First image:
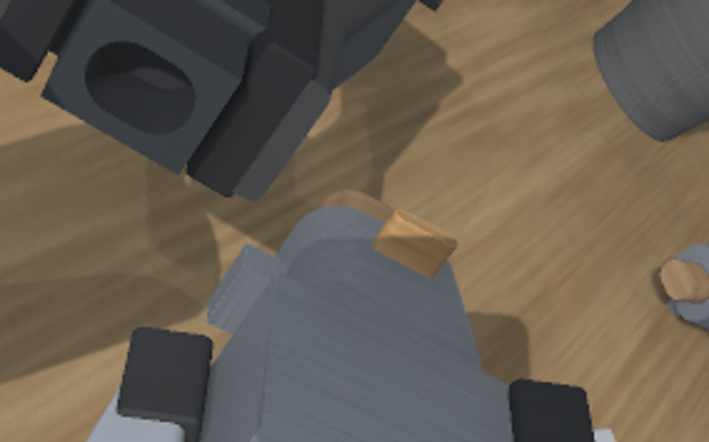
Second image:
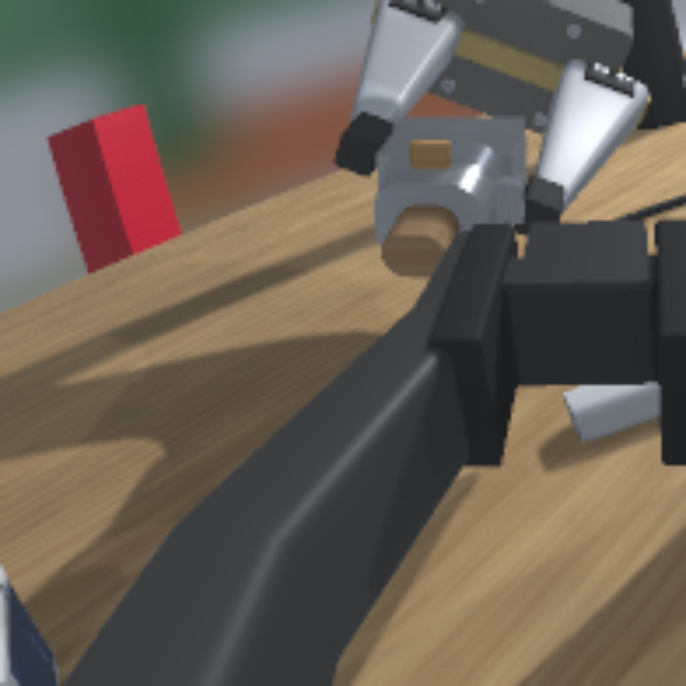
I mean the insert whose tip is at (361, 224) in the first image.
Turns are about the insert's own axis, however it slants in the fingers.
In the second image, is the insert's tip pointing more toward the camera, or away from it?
toward
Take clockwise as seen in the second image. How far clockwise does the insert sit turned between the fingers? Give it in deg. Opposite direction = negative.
-21
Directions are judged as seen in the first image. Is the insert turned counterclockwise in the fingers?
no
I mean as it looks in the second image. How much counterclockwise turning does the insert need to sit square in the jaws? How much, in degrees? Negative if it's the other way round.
-21
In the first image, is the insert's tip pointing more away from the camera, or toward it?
away
